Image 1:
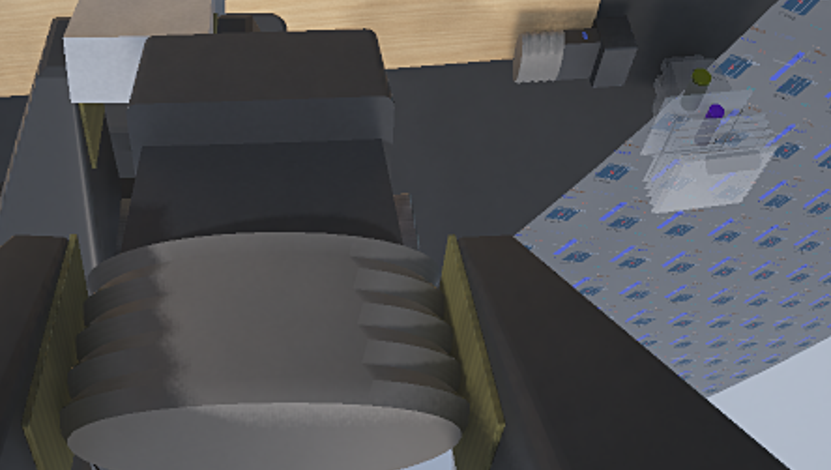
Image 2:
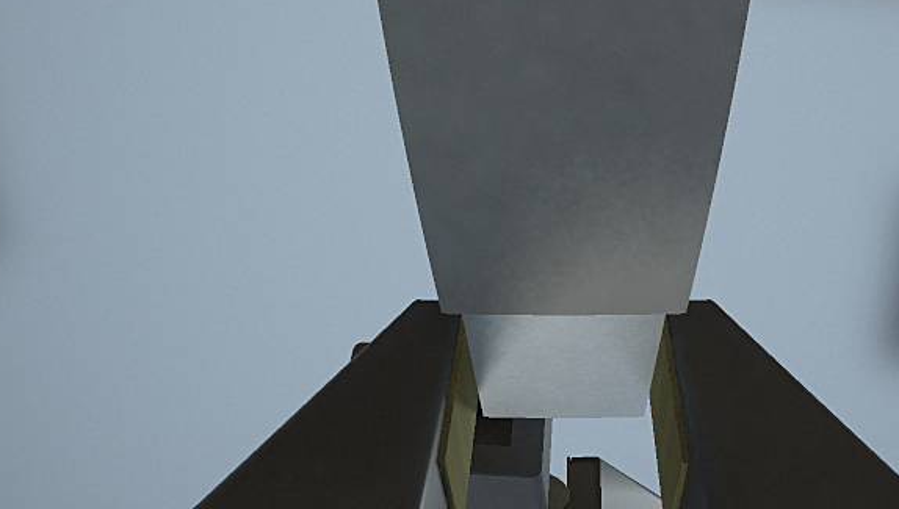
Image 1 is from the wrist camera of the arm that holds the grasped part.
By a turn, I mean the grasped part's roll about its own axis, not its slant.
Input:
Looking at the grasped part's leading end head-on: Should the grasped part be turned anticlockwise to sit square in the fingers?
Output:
yes
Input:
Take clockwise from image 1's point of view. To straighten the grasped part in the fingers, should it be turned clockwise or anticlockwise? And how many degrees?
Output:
2 deg clockwise
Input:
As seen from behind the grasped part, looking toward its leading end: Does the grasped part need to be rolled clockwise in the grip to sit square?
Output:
yes
